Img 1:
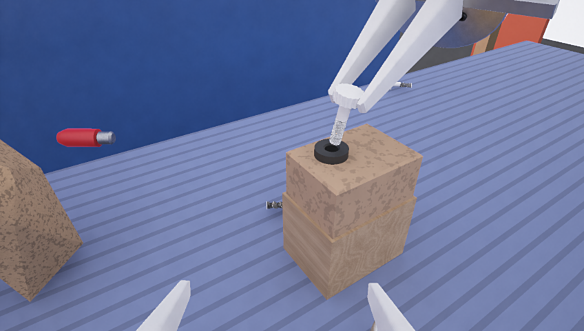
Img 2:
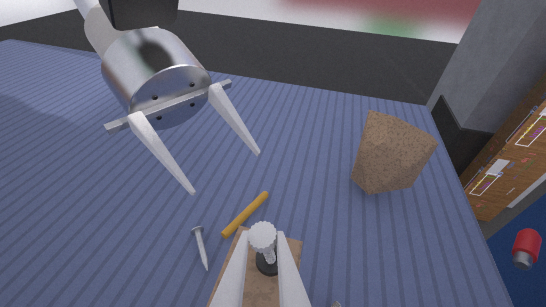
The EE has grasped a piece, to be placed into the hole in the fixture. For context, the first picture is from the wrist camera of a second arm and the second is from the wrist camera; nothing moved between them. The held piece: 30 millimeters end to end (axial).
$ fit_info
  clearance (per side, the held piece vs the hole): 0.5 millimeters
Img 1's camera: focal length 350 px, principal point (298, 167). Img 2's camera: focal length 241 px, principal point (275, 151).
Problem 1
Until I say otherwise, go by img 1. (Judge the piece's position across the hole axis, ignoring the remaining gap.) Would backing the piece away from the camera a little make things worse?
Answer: Yes
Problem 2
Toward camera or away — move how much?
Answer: 1.8 mm toward the camera.
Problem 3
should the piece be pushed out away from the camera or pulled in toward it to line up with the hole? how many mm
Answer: pulled in toward the camera, 1.8 mm
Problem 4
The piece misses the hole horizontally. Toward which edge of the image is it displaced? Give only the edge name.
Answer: right
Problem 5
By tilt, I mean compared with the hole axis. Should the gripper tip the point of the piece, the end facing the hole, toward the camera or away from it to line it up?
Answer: Toward the camera
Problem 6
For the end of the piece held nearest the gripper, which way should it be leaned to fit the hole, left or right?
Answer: left
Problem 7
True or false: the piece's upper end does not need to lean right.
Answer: true
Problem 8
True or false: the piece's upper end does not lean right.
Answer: false
